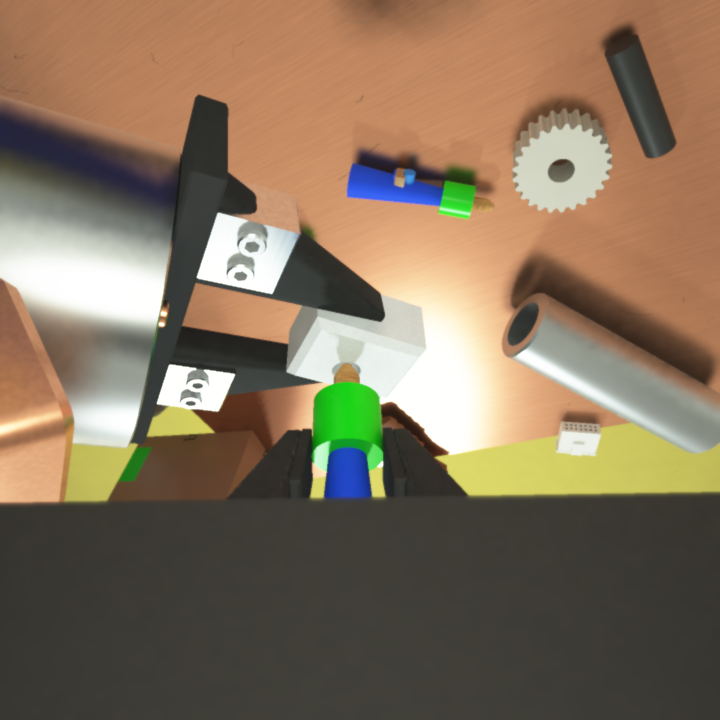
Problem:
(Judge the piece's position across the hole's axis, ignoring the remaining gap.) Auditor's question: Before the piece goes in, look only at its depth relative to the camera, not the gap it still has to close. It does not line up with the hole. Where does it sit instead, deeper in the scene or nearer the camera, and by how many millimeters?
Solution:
Nearer the camera, 2.2 mm
